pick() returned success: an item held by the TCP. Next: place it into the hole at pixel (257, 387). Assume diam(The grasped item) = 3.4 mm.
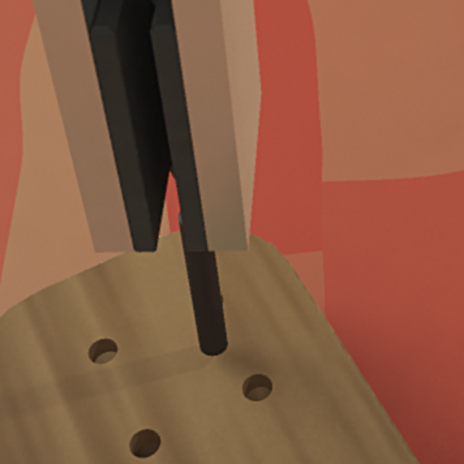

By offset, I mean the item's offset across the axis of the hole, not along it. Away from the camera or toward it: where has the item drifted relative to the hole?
Away from it

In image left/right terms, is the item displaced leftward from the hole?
Yes

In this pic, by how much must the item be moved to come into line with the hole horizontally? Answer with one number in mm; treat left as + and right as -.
-3.7 mm

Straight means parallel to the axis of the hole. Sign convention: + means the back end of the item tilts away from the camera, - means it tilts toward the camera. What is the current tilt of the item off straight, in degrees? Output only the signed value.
+4

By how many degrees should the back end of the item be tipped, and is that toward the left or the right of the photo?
4°, toward the left.

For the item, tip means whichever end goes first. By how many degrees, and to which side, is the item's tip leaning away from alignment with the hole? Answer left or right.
4 degrees, left

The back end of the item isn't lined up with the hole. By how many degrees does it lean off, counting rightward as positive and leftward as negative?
+4°
